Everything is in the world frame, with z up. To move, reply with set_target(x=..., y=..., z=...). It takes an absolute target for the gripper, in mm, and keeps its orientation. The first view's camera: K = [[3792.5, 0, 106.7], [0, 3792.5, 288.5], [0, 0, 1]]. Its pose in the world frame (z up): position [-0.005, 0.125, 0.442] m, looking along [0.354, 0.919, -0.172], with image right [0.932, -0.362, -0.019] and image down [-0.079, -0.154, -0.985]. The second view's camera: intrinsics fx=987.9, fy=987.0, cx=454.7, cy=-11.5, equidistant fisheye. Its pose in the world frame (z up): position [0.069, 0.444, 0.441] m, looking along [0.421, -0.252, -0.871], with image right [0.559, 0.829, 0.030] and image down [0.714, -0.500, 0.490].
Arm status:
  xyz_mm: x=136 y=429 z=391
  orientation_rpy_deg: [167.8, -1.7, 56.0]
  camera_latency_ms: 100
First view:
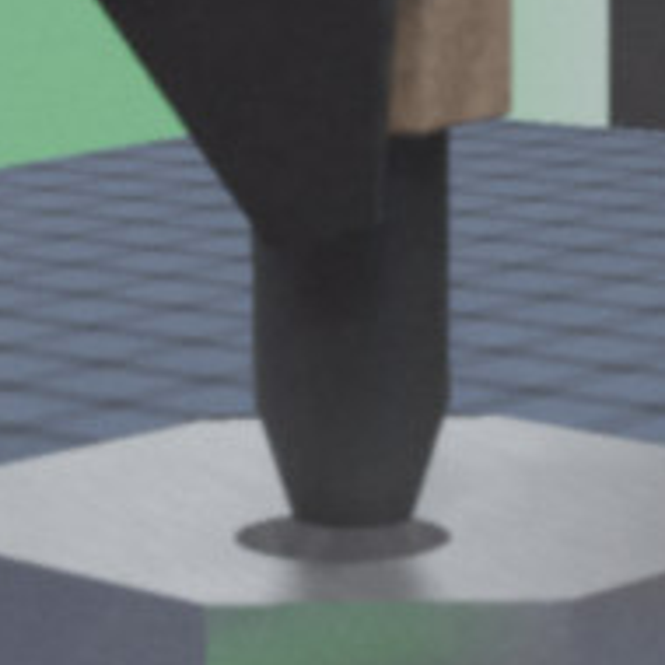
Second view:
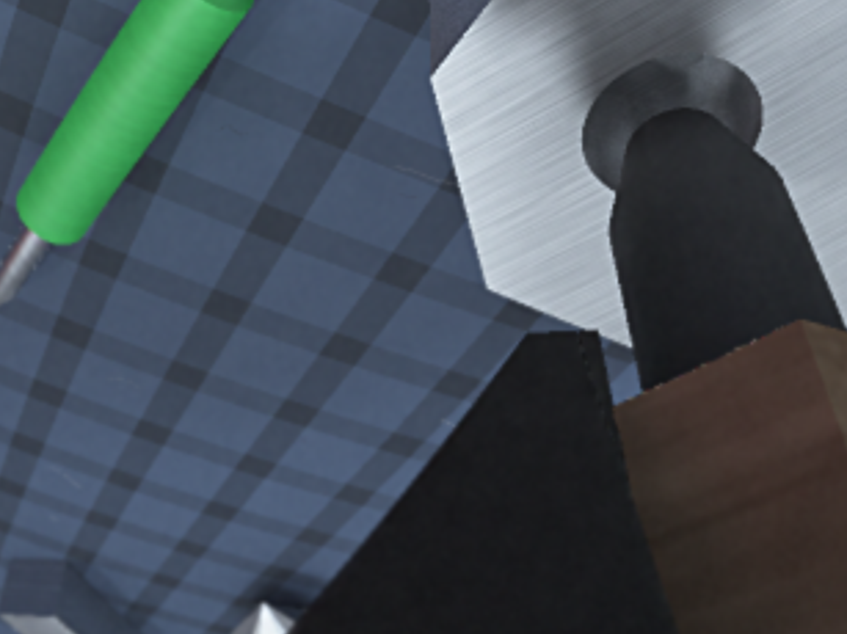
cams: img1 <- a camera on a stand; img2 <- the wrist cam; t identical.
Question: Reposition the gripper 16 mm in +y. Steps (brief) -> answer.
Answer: Now at x=136 y=429 z=391
Move by x=0 y=16 z=0
x: 136 + 0 = 136
y: 429 + 16 = 445
z: 391 + 0 = 391
Final answer: set_target(x=136, y=445, z=391)
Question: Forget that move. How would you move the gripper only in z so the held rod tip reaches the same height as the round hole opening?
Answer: set_target(x=136, y=429, z=389)
